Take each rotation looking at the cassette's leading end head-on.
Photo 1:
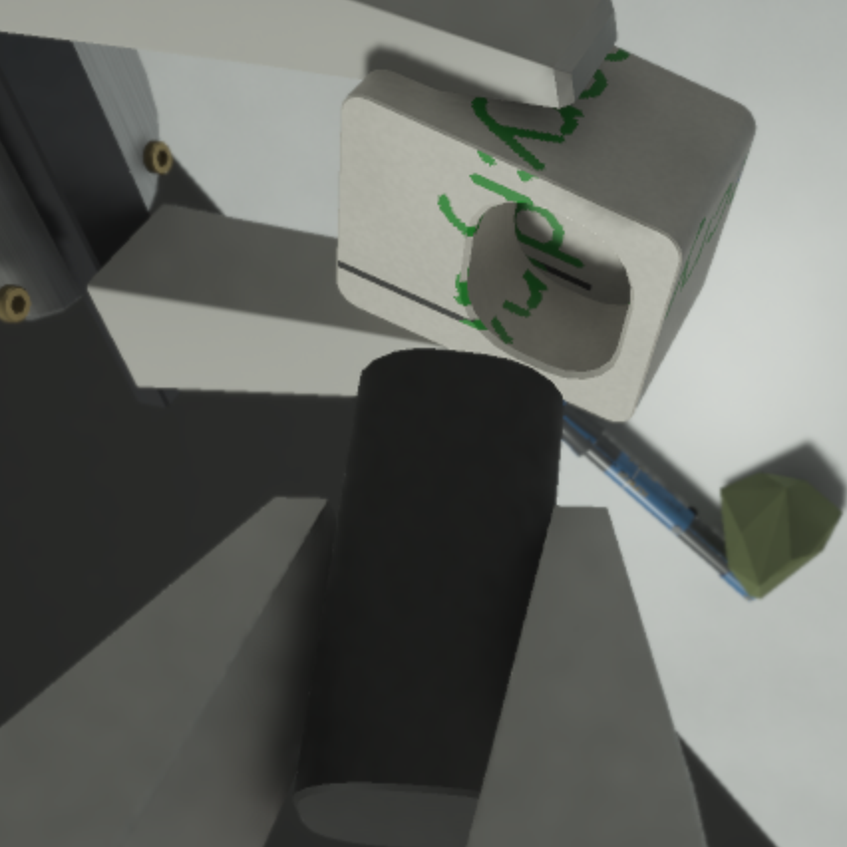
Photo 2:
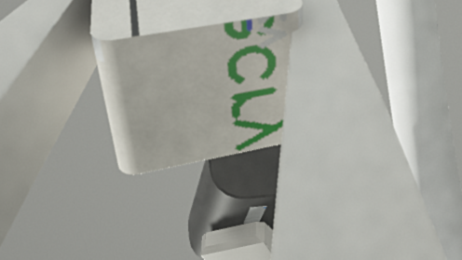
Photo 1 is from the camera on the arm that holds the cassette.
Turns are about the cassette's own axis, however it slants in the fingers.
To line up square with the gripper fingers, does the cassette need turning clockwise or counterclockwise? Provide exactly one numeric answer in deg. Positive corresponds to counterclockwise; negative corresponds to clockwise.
-10
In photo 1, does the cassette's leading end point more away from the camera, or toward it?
Away
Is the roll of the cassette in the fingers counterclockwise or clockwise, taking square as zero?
Counterclockwise
